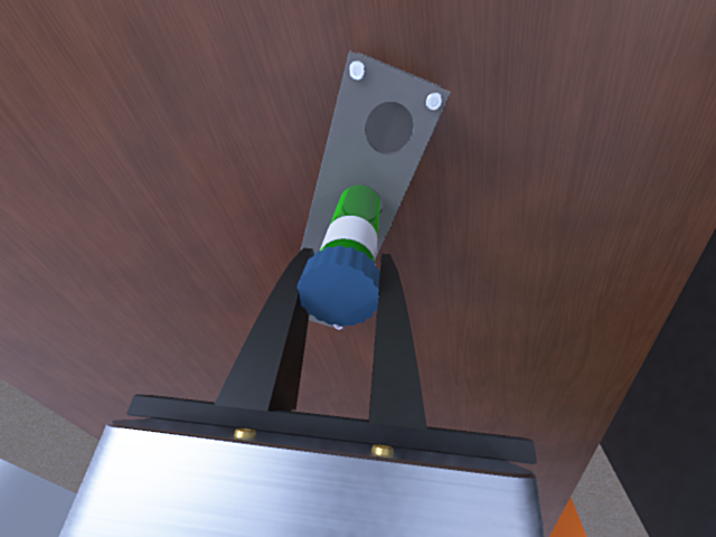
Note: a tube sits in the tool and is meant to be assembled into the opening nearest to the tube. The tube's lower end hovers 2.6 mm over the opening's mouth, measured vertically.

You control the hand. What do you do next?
Shift the tube 1 mm right and 2 mm farther from the camera. Then push it straight in.
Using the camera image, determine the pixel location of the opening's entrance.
[361, 205]
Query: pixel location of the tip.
[360, 204]
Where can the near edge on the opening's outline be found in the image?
[366, 185]
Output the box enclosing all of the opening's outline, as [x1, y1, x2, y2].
[341, 185, 382, 223]
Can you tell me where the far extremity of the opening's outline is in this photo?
[357, 223]
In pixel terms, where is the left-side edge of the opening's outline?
[341, 200]
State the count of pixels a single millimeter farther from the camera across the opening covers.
1.7
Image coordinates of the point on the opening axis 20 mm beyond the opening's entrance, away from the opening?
[358, 221]
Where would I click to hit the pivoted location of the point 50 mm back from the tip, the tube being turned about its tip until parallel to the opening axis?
[348, 253]
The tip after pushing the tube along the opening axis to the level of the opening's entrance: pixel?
[360, 202]
